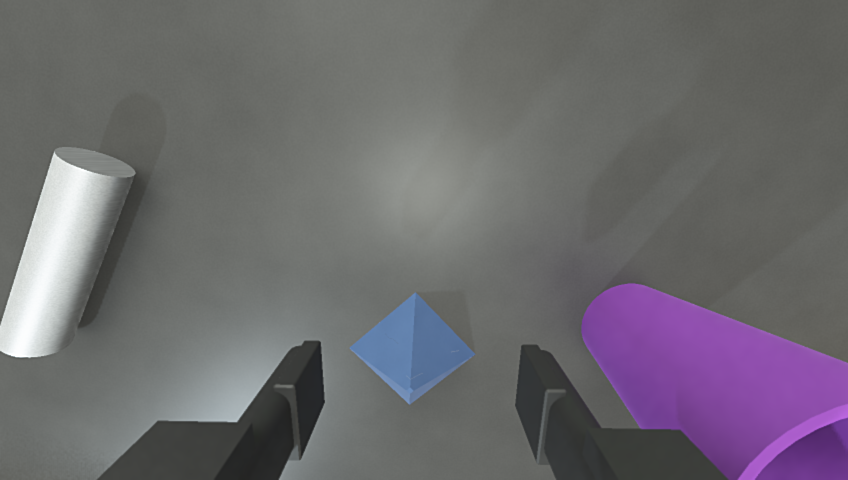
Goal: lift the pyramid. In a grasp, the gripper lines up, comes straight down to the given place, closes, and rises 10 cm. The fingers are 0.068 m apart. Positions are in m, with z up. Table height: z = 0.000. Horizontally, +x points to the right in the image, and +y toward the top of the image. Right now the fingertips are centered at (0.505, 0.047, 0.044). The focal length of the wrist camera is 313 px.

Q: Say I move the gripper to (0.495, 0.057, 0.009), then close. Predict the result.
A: It slips out of the fingers as they lift.

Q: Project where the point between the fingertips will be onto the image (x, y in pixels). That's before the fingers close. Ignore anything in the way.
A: (400, 303)

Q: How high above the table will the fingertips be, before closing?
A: 0.009 m
